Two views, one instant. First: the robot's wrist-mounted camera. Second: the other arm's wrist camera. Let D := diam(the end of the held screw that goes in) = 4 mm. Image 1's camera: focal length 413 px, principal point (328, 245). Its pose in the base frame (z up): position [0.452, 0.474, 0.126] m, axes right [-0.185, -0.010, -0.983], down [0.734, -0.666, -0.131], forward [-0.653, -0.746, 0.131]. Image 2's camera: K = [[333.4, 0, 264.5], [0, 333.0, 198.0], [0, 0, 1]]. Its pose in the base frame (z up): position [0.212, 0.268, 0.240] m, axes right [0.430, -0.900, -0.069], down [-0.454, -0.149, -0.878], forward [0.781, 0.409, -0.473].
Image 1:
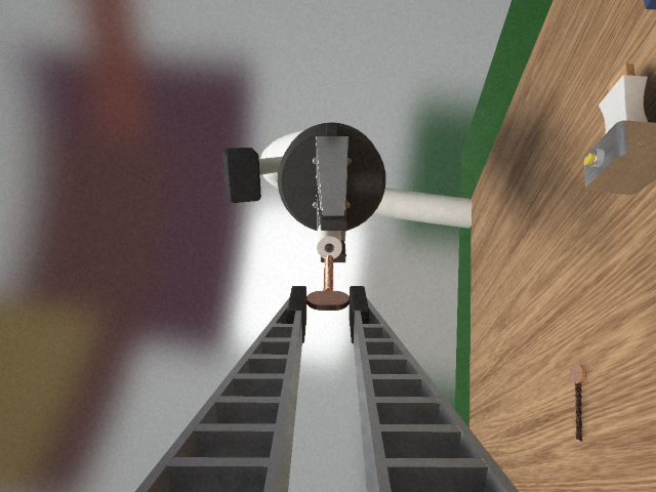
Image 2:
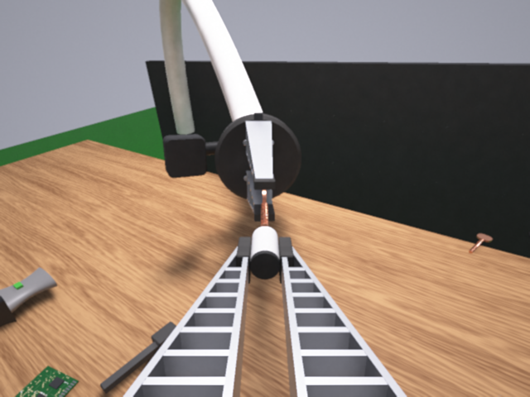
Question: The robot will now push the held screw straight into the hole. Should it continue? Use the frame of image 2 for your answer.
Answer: Yes. It's lined up and straight, so push it straight in.
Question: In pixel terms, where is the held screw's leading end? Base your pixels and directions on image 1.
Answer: (329, 258)
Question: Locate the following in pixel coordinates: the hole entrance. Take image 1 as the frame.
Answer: (329, 248)
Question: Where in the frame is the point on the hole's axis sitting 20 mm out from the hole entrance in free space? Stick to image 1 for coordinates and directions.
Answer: (329, 266)
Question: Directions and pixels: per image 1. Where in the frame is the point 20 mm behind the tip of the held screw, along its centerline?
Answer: (328, 279)
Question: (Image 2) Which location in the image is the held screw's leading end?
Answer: (264, 227)
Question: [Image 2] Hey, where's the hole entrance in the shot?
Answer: (265, 238)
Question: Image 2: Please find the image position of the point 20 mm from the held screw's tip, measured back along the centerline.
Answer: (264, 212)
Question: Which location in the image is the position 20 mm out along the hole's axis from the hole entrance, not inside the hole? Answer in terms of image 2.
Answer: (265, 221)
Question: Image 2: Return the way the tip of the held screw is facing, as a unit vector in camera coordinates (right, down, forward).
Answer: [0.00, 0.33, -0.94]
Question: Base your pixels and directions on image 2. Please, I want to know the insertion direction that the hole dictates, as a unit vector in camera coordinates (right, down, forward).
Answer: [0.00, 0.32, -0.95]
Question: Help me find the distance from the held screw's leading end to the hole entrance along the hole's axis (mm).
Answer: 12.7
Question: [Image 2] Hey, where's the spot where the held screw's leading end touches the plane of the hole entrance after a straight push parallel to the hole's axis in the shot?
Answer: (264, 237)
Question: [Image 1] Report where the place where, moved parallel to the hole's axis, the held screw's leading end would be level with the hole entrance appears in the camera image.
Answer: (328, 247)
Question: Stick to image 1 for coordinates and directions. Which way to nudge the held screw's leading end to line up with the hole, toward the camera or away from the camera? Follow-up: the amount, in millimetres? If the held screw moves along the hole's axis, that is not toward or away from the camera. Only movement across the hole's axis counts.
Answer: 0.2 mm away
